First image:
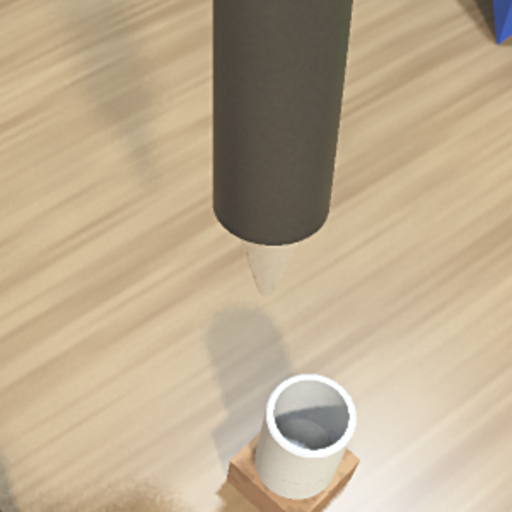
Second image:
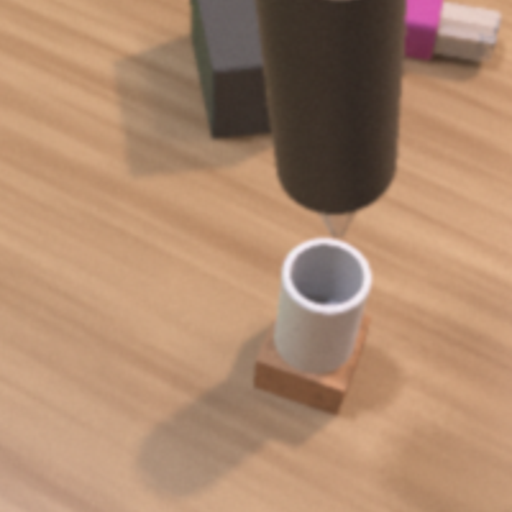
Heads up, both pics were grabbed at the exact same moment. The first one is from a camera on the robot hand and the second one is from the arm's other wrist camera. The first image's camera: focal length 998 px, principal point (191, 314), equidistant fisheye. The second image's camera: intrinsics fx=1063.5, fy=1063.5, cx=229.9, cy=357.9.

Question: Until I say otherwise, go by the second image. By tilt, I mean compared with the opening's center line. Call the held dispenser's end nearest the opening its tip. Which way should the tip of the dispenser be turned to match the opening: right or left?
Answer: Left
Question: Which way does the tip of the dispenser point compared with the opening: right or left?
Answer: Right
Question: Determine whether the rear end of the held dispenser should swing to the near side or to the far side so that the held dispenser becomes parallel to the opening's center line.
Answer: far side
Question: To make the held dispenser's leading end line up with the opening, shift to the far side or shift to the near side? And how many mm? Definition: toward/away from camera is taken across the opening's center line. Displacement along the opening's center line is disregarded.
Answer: 13.5 mm to the far side
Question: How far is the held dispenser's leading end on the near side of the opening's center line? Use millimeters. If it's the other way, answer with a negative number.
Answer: 13.5
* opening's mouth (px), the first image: (311, 414)
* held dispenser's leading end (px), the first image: (265, 290)
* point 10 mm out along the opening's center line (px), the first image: (319, 391)
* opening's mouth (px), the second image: (326, 274)
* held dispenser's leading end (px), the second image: (338, 232)
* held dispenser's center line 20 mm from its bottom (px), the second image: (336, 160)
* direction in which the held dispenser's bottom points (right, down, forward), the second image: [0.11, 0.39, 0.91]
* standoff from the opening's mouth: 31.8 mm
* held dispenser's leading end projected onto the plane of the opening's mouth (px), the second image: (318, 335)
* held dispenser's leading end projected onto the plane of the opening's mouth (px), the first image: (249, 377)
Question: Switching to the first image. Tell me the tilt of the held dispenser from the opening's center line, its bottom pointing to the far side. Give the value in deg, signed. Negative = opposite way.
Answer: -8.7
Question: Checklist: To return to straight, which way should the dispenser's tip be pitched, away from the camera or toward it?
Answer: The tip should be pitched 8.7° away from the camera.
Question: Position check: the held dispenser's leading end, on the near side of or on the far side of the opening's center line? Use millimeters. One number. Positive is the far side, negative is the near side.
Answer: 4.2
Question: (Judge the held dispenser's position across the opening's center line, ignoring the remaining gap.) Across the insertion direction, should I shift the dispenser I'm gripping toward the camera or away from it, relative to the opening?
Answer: I should shift it toward the camera.
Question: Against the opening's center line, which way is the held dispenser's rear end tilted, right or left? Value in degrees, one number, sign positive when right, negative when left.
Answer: -4.9
